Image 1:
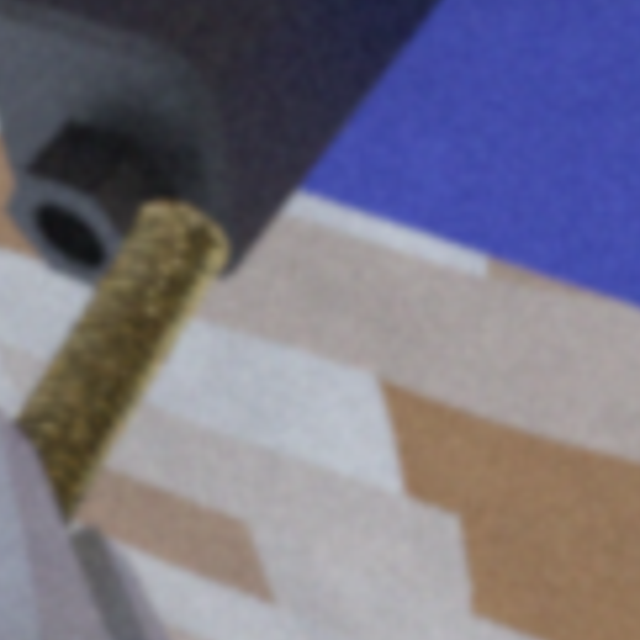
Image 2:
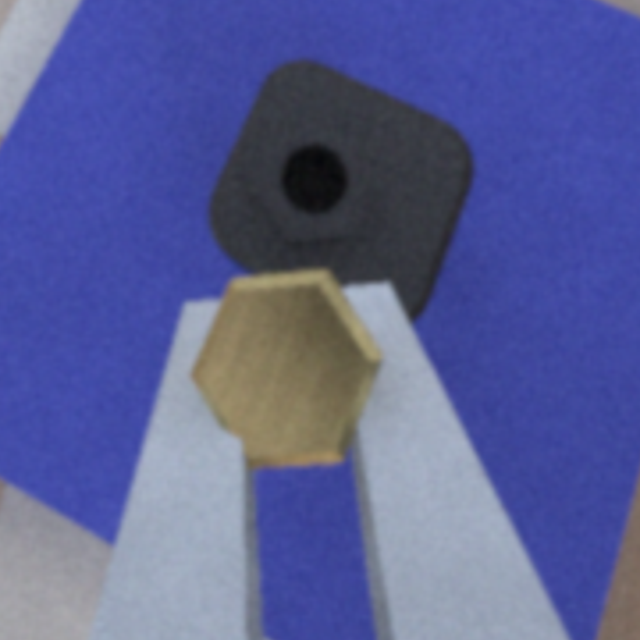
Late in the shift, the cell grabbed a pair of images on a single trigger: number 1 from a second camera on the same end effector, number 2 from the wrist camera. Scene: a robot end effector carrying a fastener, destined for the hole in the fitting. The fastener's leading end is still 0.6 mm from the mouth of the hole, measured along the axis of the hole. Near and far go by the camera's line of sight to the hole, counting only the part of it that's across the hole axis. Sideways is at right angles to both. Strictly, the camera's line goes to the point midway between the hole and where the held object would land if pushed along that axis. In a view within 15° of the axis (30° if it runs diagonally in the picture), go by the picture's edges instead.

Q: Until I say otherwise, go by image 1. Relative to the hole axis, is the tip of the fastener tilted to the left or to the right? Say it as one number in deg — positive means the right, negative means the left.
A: -6

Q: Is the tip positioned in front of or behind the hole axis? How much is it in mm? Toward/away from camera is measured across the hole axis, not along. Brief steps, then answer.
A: Tip at (186, 232), hole at (69, 236)
Gap along the axis ≈ 0.6 mm
Pushed straight in, it lands at (190, 228)
Its miss has a component of 82.5 px toward the viewer
Scale that way ≈ 4.69 px/mm
Offset = 82.5 / 4.69 = 17.6 mm
=> 17.6 mm in front

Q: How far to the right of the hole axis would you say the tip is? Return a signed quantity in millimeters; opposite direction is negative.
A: 9.5

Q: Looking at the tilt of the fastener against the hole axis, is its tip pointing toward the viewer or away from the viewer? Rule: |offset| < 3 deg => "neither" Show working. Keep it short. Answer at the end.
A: If it were straight, the fastener would be seen about 58° from end-on
It's seen about 59° from end-on
Its tail end leans 59 - 58 = 1° away from the viewer, so its tip points toward the viewer
=> neither

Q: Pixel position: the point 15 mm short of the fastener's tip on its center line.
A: (118, 345)

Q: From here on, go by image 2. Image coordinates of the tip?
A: (324, 326)

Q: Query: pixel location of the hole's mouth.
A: (314, 178)

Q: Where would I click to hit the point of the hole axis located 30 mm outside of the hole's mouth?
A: (319, 150)

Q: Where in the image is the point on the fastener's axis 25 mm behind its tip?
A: (310, 341)

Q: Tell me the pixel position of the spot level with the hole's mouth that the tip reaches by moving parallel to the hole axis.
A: (323, 326)
